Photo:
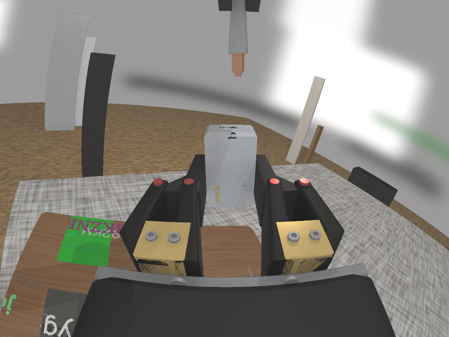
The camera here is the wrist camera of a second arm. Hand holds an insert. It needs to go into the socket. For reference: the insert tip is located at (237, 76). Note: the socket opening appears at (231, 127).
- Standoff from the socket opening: 30.4 mm
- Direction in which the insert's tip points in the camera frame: [0.00, 0.90, 0.44]
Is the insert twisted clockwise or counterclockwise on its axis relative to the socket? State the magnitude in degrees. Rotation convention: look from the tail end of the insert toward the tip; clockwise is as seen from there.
Hard to tell from this view: somewhere between 54° clockwise and 12° clockwise. A closer look or another angle would help.
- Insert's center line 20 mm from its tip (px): (238, 42)
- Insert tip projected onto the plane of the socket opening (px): (237, 128)
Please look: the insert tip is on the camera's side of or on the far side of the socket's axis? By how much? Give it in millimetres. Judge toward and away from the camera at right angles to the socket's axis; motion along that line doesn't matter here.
Hard to tell from this view: somewhere between 4.0 mm to the camera's side and 6.0 mm to the far side. I'd look again from closer, or from another side.
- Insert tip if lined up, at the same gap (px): (232, 76)
